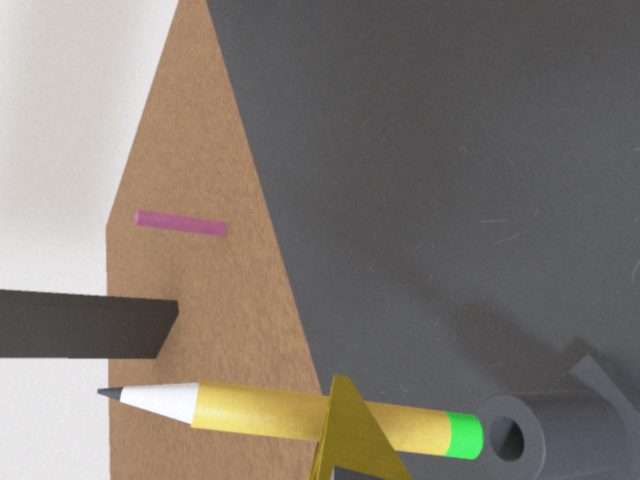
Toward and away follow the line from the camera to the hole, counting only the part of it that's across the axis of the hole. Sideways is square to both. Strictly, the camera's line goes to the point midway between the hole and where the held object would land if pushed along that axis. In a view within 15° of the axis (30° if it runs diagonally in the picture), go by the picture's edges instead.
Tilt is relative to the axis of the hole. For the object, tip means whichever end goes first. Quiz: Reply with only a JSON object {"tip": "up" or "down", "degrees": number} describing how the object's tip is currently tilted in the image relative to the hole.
{"tip": "down", "degrees": 11}

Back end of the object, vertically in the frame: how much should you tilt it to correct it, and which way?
11°, down

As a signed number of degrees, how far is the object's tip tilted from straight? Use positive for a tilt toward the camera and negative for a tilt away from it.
+18°

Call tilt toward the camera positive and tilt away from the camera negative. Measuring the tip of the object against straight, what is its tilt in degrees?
+18°

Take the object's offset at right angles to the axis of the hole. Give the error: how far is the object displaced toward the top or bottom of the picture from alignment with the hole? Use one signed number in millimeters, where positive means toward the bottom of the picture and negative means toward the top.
-1 mm

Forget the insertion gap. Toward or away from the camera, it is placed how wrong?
Too far away from the camera
